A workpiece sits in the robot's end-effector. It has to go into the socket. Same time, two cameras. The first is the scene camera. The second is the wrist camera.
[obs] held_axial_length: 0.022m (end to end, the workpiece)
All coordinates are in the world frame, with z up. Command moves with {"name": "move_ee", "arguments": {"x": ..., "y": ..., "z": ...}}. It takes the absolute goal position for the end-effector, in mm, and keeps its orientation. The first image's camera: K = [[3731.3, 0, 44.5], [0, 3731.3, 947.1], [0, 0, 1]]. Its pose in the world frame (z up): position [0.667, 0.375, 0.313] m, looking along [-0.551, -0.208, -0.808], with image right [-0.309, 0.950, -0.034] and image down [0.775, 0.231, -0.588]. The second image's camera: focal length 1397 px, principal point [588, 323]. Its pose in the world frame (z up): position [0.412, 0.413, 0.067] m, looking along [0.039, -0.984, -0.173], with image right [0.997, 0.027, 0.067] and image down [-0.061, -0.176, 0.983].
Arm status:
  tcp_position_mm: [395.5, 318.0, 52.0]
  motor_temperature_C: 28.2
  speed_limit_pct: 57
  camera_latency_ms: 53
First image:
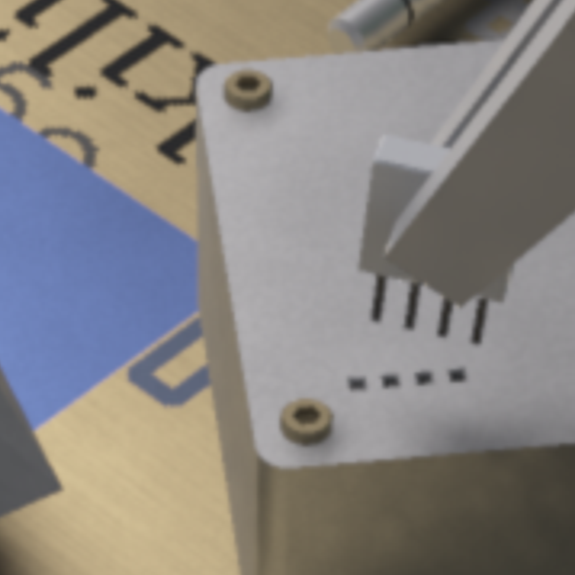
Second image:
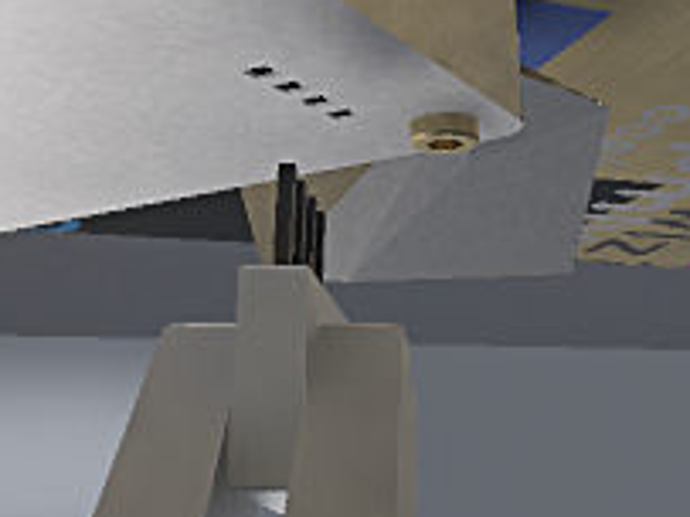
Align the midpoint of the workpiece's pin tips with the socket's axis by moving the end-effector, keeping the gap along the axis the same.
{"name": "move_ee", "arguments": {"x": 395.5, "y": 316.4, "z": 52.0}}
